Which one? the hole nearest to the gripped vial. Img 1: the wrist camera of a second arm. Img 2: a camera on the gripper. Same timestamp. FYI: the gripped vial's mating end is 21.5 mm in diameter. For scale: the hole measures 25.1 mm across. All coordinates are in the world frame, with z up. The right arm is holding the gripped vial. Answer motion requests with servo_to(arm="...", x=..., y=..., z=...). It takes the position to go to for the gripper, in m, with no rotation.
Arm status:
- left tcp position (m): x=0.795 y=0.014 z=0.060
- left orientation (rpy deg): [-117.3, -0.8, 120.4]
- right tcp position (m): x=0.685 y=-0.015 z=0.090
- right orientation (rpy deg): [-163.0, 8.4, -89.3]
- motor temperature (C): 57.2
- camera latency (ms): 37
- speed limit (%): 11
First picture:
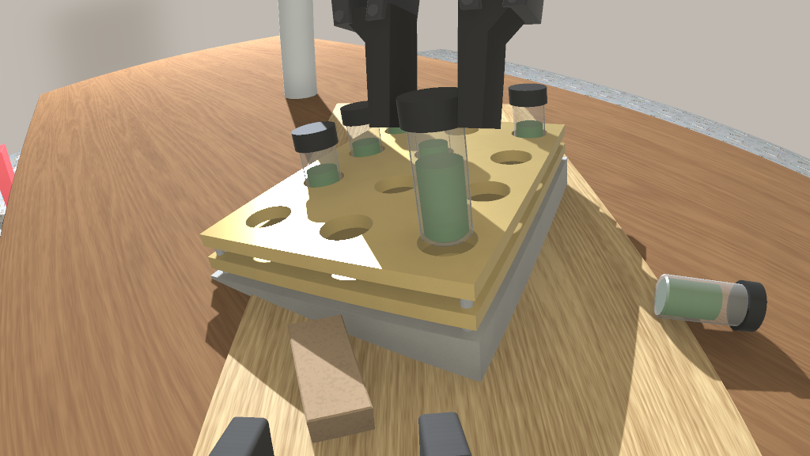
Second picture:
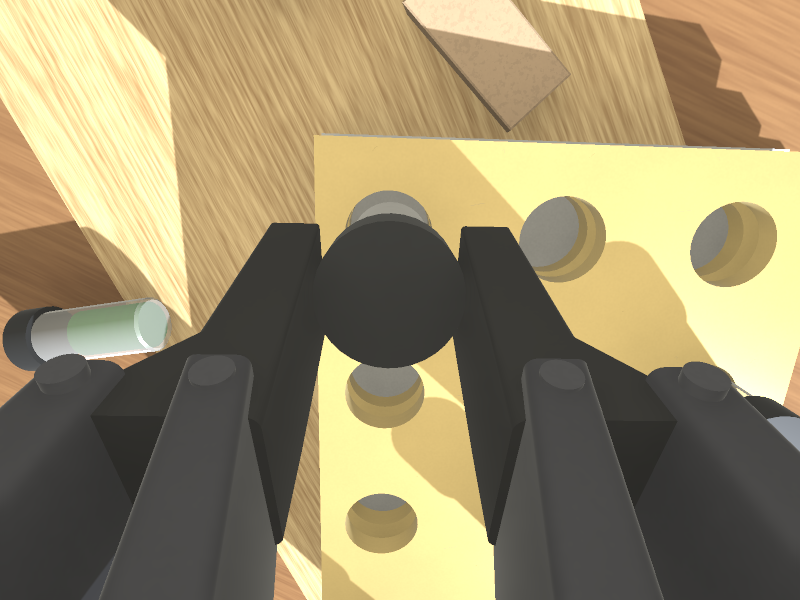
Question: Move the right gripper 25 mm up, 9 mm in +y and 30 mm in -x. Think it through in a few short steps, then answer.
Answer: Now at x=0.685 y=-0.015 z=0.090
Move by x=-0.030 y=0.009 z=0.025
x: 0.685 - 0.030 = 0.655
y: -0.015 + 0.009 = -0.006
z: 0.090 + 0.025 = 0.115
=> servo_to(arm="right", x=0.655, y=-0.006, z=0.115)
